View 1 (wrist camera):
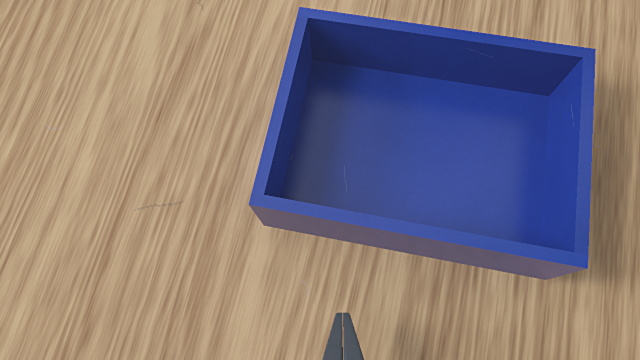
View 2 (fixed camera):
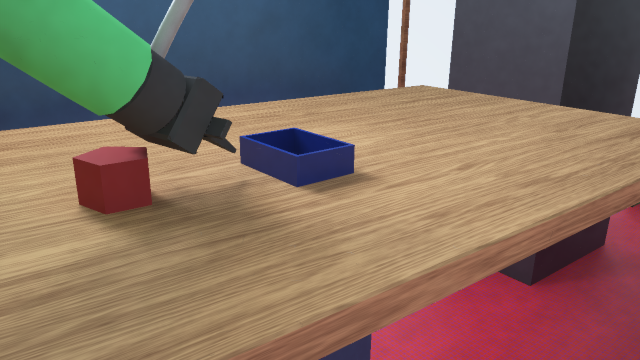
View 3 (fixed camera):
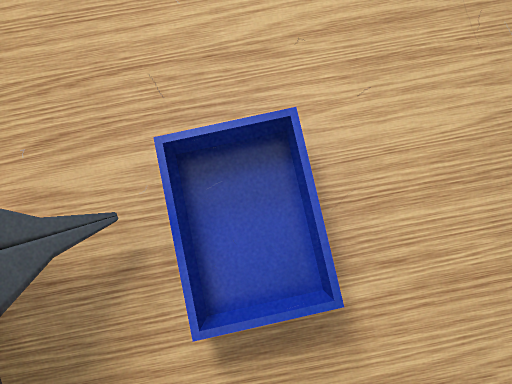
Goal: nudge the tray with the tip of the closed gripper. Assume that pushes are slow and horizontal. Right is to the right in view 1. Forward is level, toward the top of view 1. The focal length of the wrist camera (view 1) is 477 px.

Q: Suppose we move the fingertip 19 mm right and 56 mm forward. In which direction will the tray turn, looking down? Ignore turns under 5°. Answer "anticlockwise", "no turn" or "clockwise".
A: clockwise
